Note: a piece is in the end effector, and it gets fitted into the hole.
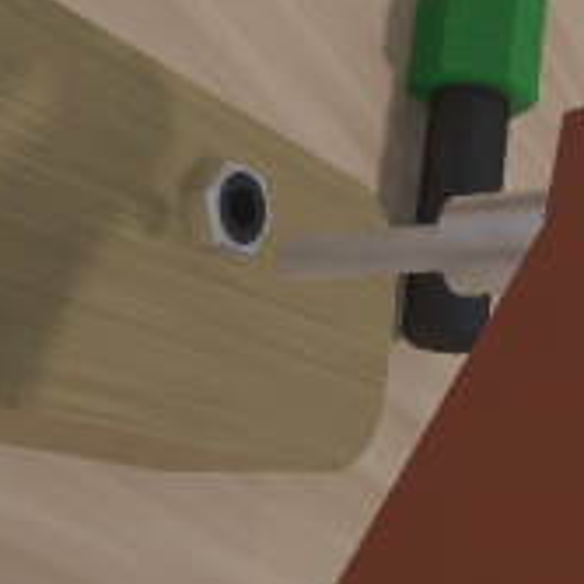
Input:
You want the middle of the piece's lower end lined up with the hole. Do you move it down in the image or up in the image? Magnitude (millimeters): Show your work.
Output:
Tip at (286,259), hole at (242,208)
Gap along the axis ≈ 9.7 mm
Pushed straight in, it lands at (200,265)
Its miss has a component of 53.5 px down in the image
Scale that way ≈ 10.36 px/mm
Offset = 53.5 / 10.36 = 5.2 mm
Final answer: 5.2 mm up

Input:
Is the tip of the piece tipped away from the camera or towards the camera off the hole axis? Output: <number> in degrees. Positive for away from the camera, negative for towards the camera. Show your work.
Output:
Tip at (286,259)
20 mm back along its center line: (482,244)
If it were straight, that would be at (482,244)
The difference has a component of 0.1 px towards the camera
At about 5.42 px/mm, that's 0.1 / 5.42 = 0.0 mm
Its back end leans asin(0.0 / 20) = 0° that way
Final answer: 0

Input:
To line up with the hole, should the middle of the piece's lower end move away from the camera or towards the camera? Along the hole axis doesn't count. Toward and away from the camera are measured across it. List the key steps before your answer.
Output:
Tip at (286,259), hole at (242,208)
Gap along the axis ≈ 9.7 mm
Pushed straight in, it lands at (200,265)
Its miss has a component of 46.2 px towards the camera
Scale that way ≈ 6.75 px/mm
Offset = 46.2 / 6.75 = 6.8 mm
Final answer: away

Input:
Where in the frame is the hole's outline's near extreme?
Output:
(228,208)

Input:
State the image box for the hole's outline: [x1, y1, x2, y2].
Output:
[228, 186, 256, 229]

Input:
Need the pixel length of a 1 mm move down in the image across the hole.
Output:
10.1

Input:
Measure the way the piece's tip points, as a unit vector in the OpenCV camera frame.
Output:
[-0.92, 0.09, 0.38]
